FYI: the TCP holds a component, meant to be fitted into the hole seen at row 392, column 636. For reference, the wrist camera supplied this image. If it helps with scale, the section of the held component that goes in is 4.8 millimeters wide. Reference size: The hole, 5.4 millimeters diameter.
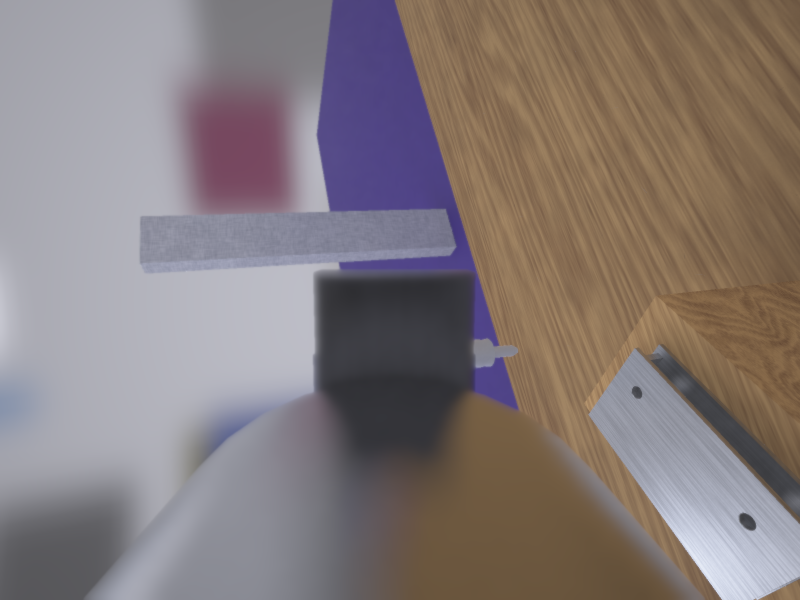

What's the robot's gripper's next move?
Tilt the component's rear end 2.8° down in the image, pivoting on its tip. Move the component 26 mm down in the image and 8 mm toward the camera. Then push it straight in.

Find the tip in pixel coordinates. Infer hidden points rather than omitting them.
[516, 350]

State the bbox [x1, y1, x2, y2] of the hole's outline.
[631, 386, 641, 398]

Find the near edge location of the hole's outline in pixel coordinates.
[641, 392]

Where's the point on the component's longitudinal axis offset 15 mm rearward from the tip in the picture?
[485, 352]

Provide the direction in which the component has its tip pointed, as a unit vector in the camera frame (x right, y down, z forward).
[0.96, -0.04, 0.29]

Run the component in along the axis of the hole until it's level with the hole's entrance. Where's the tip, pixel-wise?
[607, 337]

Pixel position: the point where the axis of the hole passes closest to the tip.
[541, 410]

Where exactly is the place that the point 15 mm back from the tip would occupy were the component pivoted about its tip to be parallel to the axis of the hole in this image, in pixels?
[486, 354]
